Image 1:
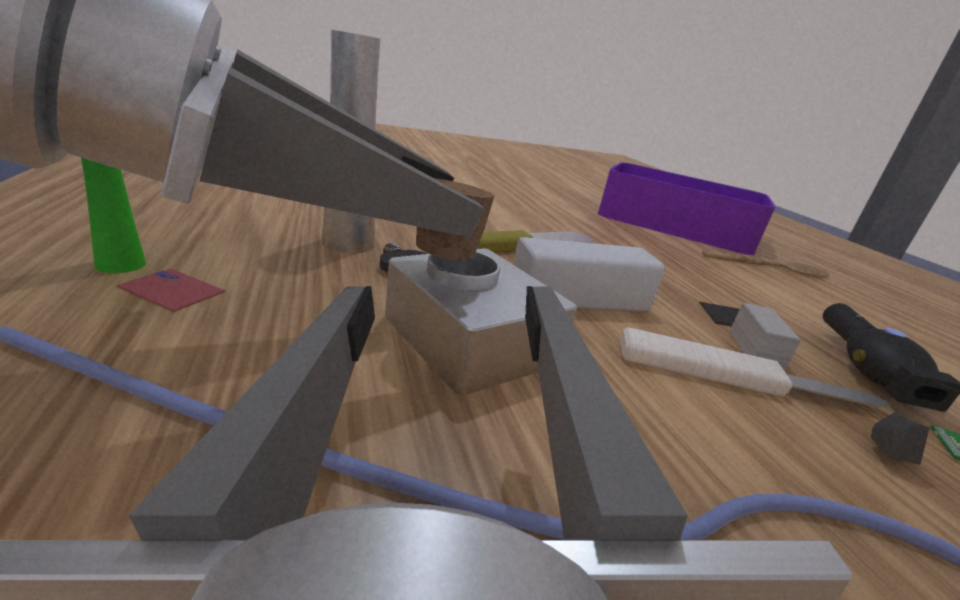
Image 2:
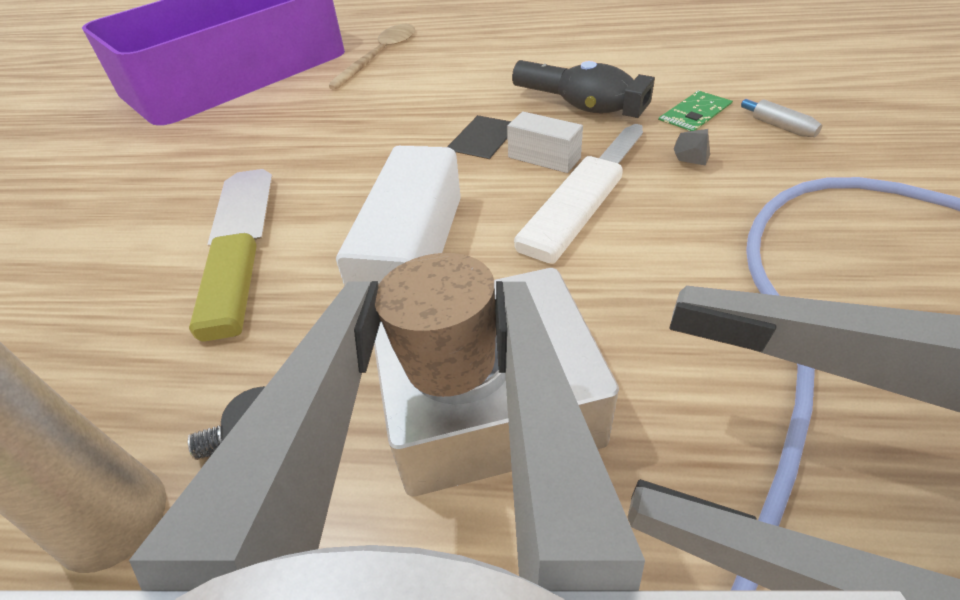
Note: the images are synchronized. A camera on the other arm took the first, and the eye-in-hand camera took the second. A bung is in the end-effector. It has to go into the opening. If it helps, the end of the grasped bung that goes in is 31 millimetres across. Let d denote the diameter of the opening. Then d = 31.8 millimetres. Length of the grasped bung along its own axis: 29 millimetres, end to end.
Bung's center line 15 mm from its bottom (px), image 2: (442, 325)
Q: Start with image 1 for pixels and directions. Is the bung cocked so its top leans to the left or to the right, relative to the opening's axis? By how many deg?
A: Right, 4°
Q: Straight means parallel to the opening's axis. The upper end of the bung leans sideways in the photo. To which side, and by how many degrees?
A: Right, 4°
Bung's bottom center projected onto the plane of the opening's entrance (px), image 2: (451, 372)
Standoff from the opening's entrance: 5 mm
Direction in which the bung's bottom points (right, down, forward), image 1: [-0.22, 0.91, 0.35]
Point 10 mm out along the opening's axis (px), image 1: (467, 241)
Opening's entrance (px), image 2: (458, 347)
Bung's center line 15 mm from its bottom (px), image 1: (451, 217)
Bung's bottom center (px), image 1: (445, 249)
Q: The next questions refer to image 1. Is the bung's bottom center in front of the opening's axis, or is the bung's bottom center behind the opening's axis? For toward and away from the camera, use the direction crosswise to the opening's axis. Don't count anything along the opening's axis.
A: In front
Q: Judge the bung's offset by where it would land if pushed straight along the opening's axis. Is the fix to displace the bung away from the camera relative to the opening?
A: Yes
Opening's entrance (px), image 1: (464, 261)
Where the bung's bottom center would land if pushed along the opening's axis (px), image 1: (443, 260)
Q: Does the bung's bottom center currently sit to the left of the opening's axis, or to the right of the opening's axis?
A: Left
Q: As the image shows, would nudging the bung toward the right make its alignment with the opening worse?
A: No
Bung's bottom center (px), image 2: (450, 361)
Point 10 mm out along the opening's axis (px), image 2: (455, 327)
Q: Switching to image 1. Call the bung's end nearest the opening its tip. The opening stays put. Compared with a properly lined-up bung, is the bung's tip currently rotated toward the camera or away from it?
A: The tip is rotated 5° toward the camera.
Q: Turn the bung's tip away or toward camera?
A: away
